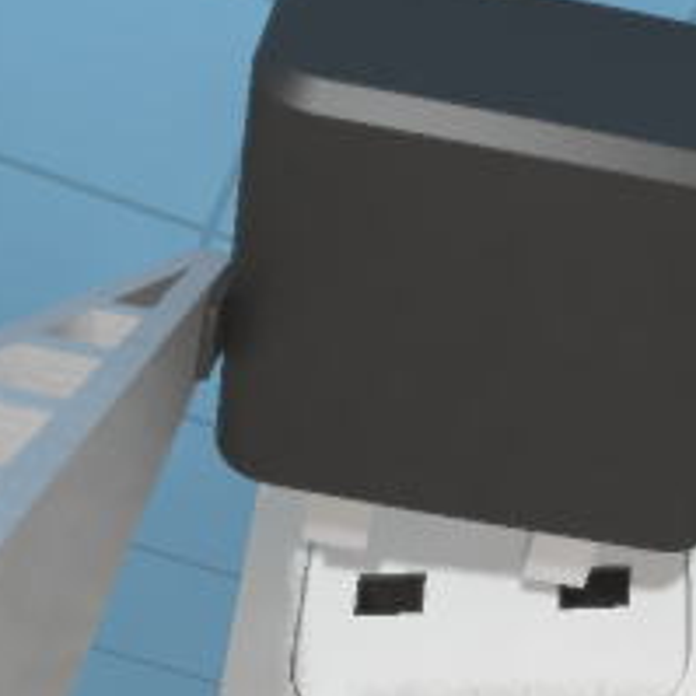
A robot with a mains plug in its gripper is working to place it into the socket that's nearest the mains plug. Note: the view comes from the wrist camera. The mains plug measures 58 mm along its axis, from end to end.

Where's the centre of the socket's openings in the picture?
(490, 590)
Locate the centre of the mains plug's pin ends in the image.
(444, 552)
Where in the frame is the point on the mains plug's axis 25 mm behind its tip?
(487, 372)
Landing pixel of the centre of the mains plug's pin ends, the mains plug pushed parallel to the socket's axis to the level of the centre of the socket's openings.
(464, 610)
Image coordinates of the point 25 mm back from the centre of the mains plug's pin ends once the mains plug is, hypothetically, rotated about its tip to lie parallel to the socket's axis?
(389, 394)
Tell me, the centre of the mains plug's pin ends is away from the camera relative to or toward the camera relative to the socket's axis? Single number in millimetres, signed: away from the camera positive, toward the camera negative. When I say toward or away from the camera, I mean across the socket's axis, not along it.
-1.3
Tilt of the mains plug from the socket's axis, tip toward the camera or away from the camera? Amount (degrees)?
Toward, 0.7 deg
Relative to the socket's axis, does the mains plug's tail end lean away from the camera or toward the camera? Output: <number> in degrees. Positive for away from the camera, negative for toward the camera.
0.7
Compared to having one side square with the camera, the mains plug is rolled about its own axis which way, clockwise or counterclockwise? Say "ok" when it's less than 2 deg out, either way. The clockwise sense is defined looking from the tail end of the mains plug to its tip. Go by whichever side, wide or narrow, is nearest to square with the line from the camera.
Counterclockwise
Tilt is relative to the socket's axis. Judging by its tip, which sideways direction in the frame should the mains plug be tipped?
Right
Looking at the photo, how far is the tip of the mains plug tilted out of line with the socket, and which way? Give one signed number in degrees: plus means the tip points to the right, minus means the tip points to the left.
-20.8°
